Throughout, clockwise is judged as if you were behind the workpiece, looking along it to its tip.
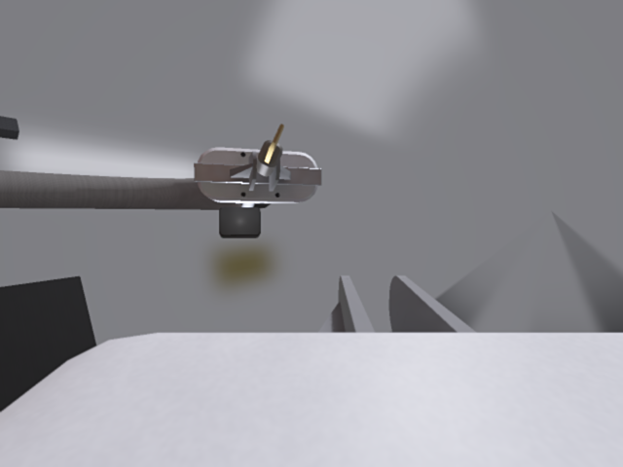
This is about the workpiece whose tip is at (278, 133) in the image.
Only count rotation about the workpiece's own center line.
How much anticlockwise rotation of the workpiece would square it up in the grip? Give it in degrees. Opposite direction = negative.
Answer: -25
